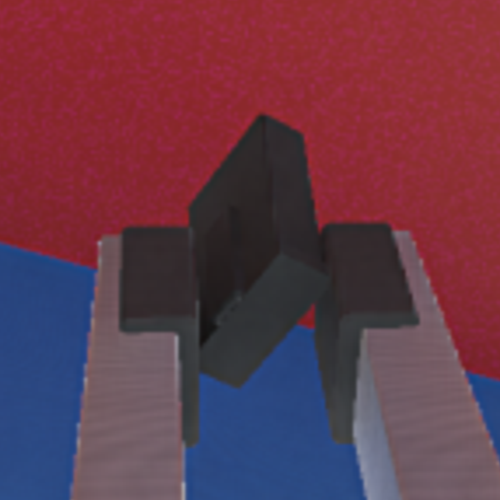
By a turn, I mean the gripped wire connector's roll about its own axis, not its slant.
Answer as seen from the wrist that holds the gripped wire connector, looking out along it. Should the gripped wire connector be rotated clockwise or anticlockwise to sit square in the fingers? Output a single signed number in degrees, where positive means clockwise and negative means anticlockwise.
-31.4

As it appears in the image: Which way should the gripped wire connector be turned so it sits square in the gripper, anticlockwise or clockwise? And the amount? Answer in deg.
31.4° anticlockwise

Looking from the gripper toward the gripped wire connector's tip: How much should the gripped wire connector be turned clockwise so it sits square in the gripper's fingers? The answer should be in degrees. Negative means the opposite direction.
-31.4

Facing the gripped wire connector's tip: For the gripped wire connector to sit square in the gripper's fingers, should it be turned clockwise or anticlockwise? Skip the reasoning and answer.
Clockwise

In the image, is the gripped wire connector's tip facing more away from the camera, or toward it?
Away
